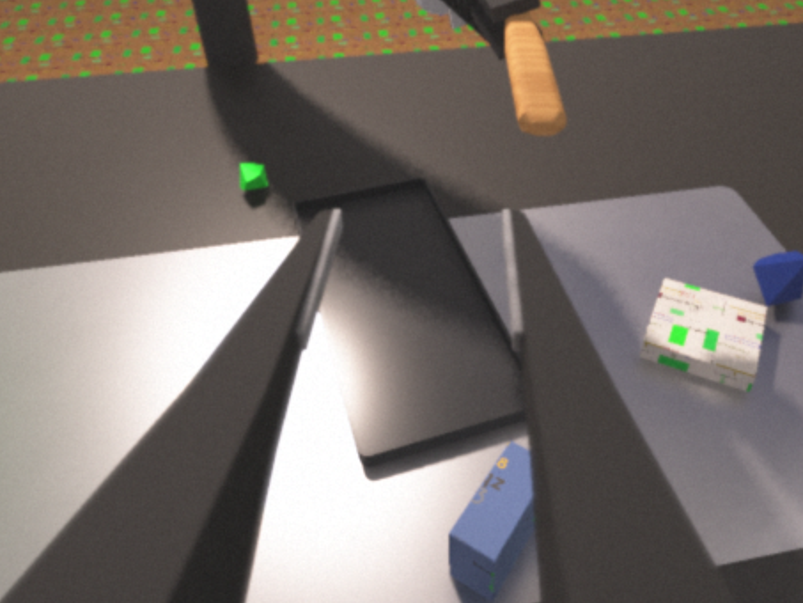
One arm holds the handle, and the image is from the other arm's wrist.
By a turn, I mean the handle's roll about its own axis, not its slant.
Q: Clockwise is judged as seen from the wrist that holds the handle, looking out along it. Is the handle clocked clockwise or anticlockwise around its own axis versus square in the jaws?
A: anticlockwise

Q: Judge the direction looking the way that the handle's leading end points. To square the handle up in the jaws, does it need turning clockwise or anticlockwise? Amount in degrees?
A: 11° clockwise

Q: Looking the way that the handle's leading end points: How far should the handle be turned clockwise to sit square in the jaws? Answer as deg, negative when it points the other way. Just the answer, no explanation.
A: 11
